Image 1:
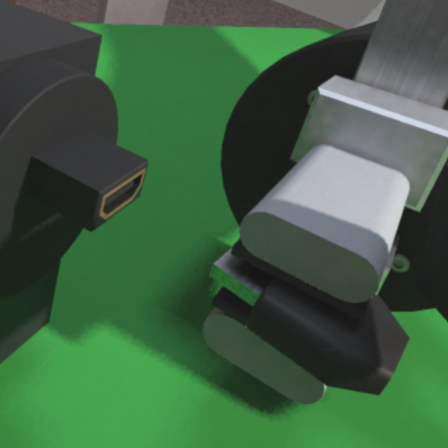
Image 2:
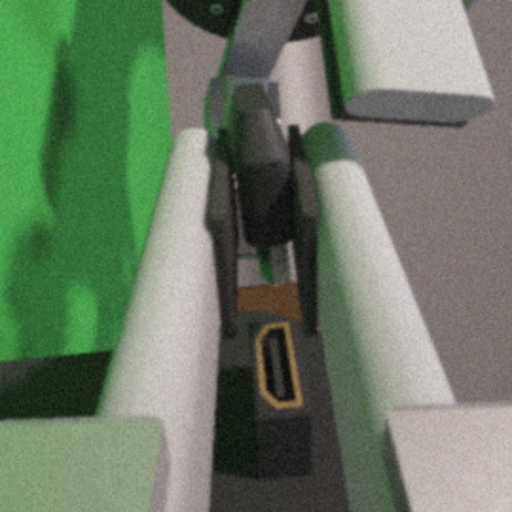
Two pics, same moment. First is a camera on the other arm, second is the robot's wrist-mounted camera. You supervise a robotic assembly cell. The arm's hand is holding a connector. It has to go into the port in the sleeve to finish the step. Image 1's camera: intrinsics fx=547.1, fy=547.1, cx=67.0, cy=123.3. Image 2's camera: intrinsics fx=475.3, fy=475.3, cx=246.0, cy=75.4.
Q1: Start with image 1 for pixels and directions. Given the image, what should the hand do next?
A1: Swing the connector's back end 6° up in the image and 2° farther from the camera, pivoting on its tip. Move the connector 0.9 mm up in the image and 1.4 mm farther from the camera. Then push it straight in.
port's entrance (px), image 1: (122, 195)
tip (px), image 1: (227, 255)
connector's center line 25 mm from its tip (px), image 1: (368, 348)
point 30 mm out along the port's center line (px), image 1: (265, 269)
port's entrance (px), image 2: (276, 362)
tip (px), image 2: (271, 256)
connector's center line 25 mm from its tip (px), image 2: (253, 120)
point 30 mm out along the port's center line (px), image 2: (270, 233)
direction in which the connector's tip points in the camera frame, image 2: [0.12, 0.95, 0.30]
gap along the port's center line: 23.6 mm
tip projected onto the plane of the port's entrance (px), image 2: (275, 354)
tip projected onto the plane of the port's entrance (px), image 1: (118, 198)
